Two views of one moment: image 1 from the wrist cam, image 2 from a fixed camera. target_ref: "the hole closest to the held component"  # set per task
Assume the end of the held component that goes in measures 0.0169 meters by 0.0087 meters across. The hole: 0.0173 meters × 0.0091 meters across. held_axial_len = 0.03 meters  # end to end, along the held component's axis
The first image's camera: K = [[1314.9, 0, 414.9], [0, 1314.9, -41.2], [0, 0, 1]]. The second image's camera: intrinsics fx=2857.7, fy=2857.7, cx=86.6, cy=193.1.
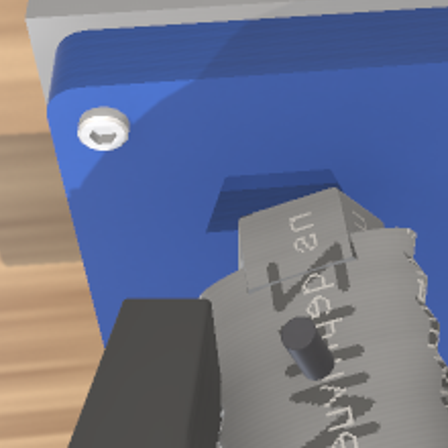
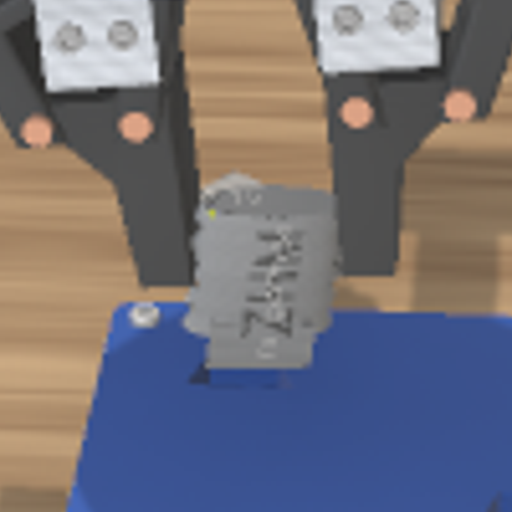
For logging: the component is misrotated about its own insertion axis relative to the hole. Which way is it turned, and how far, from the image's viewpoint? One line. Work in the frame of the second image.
counterclockwise 14 degrees

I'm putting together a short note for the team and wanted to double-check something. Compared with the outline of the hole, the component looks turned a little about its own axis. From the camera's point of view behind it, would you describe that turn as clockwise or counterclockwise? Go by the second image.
Counterclockwise

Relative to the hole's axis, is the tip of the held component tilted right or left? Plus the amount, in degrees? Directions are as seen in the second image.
6 degrees left

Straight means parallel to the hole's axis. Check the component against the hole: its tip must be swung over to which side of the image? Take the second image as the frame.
Right

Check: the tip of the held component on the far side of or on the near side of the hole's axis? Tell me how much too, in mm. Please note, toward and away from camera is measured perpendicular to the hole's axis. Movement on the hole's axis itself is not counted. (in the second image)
0 mm

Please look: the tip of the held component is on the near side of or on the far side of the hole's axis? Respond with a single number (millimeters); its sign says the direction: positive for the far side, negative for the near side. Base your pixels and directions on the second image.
0

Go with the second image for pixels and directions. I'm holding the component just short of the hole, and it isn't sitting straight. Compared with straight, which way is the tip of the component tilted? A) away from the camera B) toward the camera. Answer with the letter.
A
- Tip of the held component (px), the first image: [298, 221]
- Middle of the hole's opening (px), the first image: [280, 200]
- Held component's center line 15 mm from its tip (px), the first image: [322, 346]
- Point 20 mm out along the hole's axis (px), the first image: [285, 357]
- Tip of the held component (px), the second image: [253, 351]
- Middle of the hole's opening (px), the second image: [241, 370]
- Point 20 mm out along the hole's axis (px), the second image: [240, 264]
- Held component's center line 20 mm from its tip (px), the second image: [266, 253]
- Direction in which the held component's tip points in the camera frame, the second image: [-0.07, 0.80, 0.60]
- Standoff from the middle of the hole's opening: 4 mm
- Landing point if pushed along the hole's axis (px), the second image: [253, 369]
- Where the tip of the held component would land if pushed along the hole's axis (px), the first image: [297, 196]
